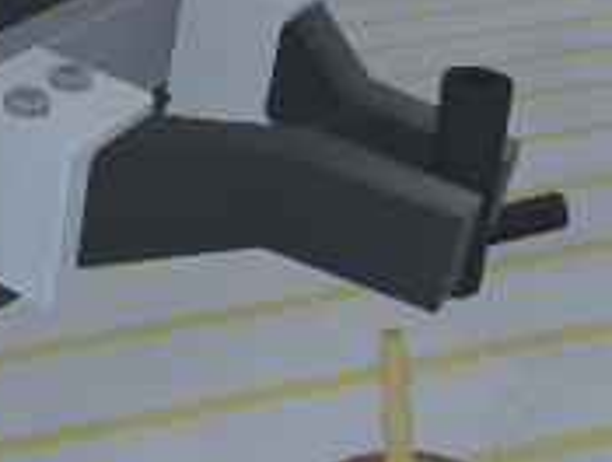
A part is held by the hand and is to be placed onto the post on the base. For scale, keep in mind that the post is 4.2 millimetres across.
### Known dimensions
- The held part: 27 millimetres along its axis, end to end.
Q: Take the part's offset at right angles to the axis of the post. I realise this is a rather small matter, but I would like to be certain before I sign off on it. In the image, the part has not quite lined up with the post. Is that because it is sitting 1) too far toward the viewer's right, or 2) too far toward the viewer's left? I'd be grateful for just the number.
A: 1
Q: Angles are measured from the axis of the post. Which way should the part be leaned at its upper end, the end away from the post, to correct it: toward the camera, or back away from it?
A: Back away from it
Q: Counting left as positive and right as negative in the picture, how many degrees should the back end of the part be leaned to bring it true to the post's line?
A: 9°
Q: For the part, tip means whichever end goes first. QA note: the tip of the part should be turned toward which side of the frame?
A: Right
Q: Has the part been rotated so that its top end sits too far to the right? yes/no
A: yes
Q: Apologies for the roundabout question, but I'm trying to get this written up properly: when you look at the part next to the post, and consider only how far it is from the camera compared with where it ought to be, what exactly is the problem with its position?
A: It's too close to the camera
